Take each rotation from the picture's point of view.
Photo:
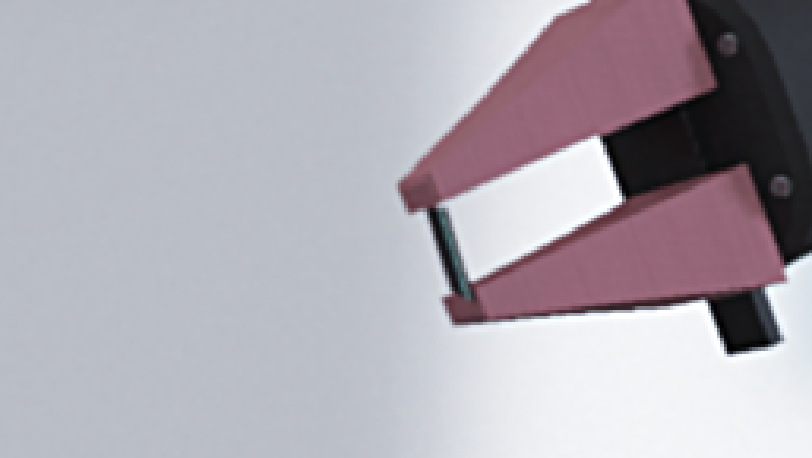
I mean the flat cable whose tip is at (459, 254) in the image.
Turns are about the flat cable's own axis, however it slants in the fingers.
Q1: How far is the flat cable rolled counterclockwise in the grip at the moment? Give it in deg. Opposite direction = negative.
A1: -4
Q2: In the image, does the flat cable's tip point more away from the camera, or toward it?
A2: Toward
